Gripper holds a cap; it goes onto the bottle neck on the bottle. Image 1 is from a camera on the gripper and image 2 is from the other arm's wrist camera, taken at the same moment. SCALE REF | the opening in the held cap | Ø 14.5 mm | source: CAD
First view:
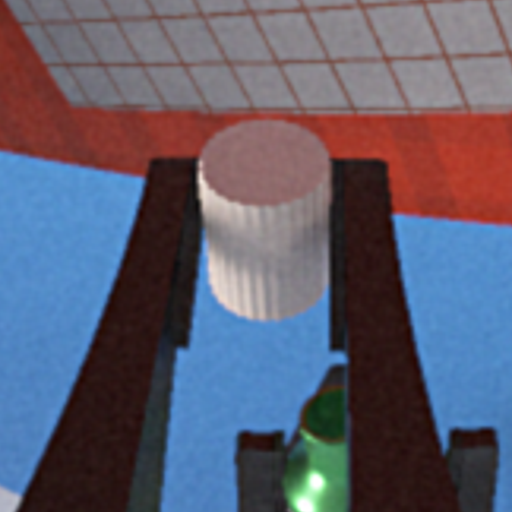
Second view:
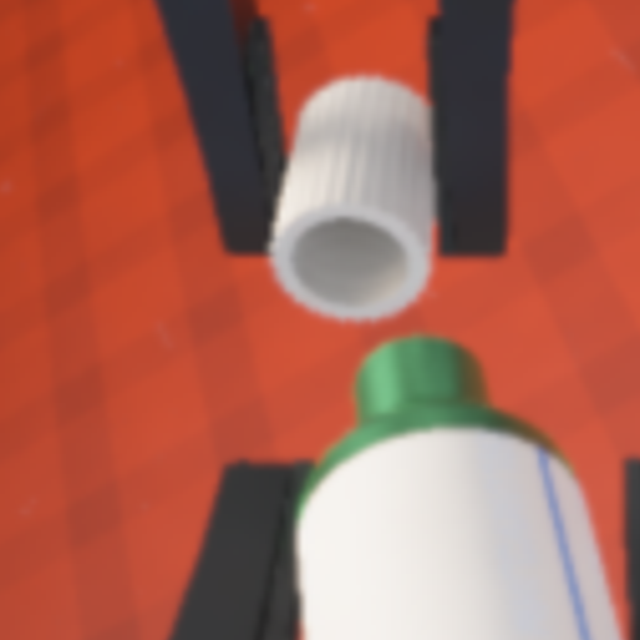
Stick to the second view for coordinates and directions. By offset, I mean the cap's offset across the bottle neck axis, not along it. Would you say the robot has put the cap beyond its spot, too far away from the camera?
Yes
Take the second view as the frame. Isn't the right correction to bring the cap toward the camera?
Yes
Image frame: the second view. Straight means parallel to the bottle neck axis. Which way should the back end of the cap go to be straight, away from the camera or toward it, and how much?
Away from the camera, 5 degrees.
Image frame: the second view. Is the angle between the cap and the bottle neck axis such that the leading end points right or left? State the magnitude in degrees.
left, 10°
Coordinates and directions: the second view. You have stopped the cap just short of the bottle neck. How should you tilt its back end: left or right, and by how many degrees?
Left, 10°
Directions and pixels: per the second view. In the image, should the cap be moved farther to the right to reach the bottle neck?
Yes
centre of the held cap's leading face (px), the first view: x=269, y=275
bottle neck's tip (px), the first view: x=337, y=413
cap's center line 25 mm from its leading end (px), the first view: x=263, y=165
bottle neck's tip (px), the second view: x=419, y=385
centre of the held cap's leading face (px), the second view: x=349, y=263
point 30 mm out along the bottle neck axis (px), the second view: x=395, y=225
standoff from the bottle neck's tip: 30.9 mm
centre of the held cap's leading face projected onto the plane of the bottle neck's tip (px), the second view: x=368, y=429
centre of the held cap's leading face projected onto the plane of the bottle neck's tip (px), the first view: x=305, y=393
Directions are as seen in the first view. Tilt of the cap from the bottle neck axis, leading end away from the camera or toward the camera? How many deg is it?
away, 7°
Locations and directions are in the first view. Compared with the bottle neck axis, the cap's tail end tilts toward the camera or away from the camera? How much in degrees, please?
toward, 7°
